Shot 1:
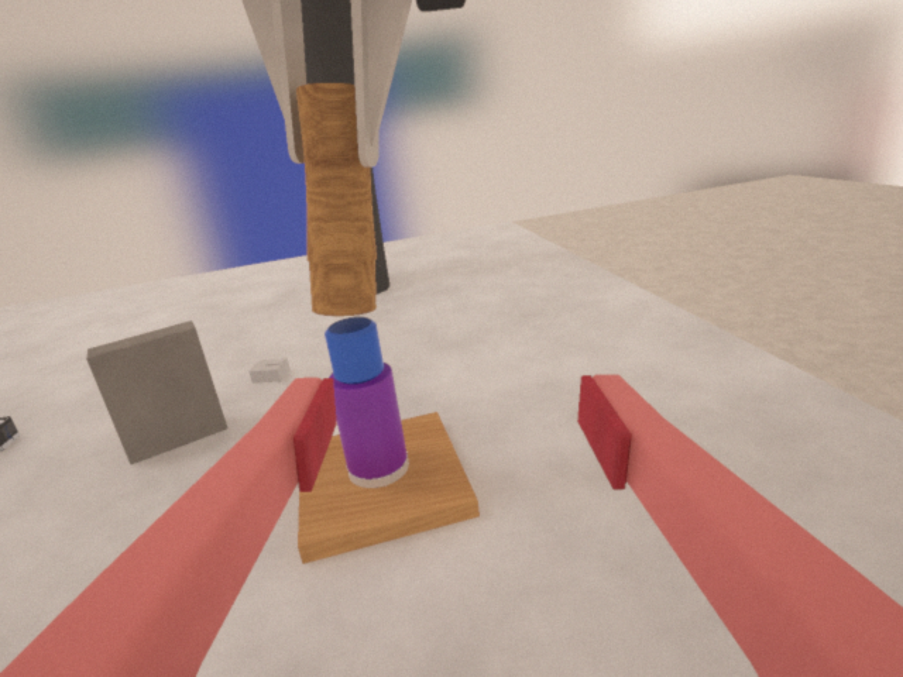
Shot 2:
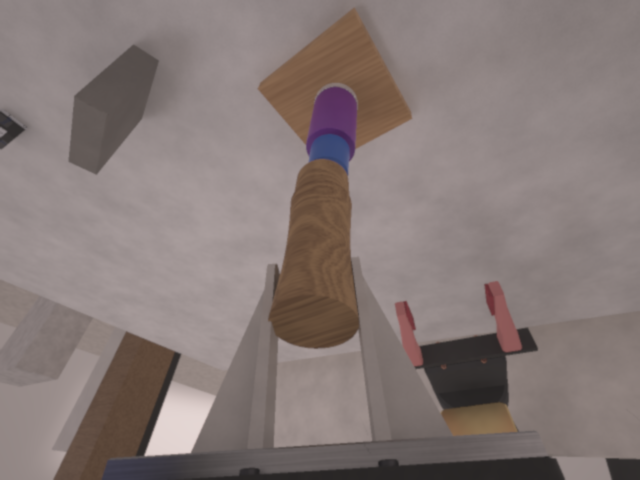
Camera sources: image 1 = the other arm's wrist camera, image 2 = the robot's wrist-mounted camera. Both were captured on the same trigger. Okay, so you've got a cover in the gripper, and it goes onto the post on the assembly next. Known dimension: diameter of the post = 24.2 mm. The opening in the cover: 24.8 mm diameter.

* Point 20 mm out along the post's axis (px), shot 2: (324, 200)

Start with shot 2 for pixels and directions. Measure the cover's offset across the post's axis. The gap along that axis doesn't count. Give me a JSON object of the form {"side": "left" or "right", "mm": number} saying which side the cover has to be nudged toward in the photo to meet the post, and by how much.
{"side": "right", "mm": 2}

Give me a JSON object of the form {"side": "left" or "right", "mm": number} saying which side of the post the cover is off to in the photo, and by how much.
{"side": "left", "mm": 2}
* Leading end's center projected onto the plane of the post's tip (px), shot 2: (323, 174)
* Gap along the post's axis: 7 mm
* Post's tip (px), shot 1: (349, 325)
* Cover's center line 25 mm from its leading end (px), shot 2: (320, 208)
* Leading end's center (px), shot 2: (322, 182)
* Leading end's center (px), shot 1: (344, 309)

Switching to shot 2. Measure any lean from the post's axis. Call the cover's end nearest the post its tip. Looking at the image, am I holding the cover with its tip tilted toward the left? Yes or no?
Yes

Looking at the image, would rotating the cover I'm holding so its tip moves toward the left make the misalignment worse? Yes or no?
Yes
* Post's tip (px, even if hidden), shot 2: (327, 175)
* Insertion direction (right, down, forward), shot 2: [0.09, -0.78, 0.62]

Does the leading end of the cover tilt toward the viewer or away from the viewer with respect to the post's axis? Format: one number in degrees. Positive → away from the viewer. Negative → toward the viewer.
11

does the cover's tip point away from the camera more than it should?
yes
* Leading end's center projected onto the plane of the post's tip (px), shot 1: (347, 323)
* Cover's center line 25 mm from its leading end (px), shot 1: (341, 254)
